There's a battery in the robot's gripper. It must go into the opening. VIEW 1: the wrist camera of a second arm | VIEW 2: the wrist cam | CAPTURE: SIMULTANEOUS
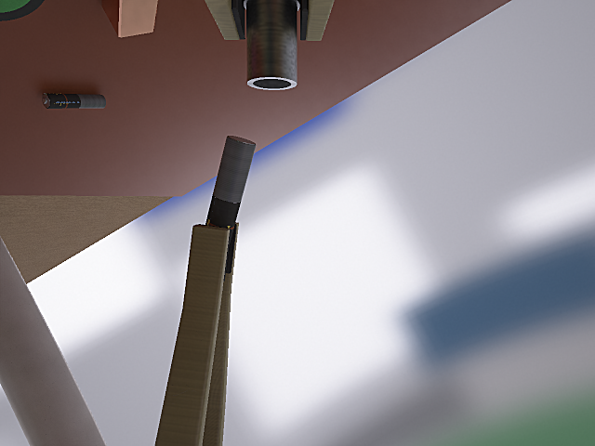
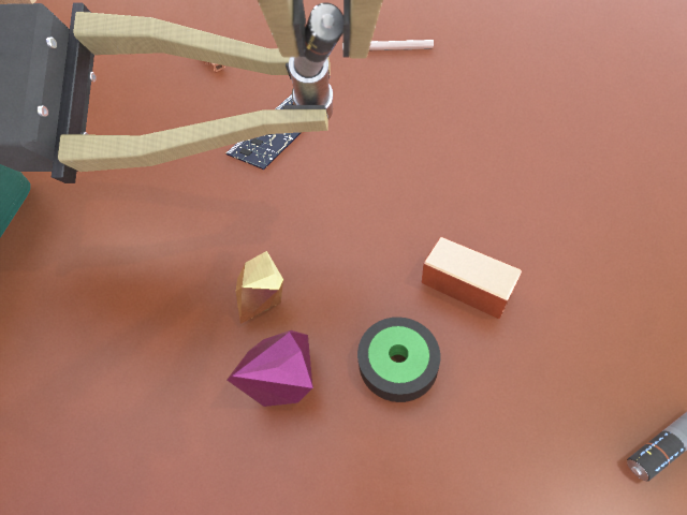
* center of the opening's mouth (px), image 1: [272, 84]
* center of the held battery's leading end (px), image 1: [241, 139]
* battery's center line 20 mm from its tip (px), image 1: [228, 193]
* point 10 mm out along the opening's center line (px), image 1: [272, 114]
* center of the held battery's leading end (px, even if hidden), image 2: [307, 62]
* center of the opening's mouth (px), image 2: [308, 64]
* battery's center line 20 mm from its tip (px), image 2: [315, 47]
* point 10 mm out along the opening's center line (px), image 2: [306, 50]
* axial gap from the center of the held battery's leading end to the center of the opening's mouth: 18 mm
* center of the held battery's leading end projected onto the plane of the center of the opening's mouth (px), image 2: [310, 87]
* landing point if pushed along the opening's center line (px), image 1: [241, 84]
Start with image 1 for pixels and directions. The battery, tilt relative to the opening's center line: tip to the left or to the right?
right
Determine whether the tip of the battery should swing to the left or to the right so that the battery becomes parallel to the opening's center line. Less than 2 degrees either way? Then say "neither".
left
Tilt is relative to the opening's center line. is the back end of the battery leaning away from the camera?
yes
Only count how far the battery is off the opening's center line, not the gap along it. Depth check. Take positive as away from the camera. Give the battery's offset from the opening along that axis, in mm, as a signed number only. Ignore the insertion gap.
+2
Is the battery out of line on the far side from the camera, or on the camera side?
On the far side from the camera, 2 mm.
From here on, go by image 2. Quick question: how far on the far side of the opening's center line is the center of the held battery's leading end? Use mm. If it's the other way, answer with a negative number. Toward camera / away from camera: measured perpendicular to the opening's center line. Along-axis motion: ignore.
-11
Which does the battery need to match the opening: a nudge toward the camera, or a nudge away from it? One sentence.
It needs a nudge away from the camera.
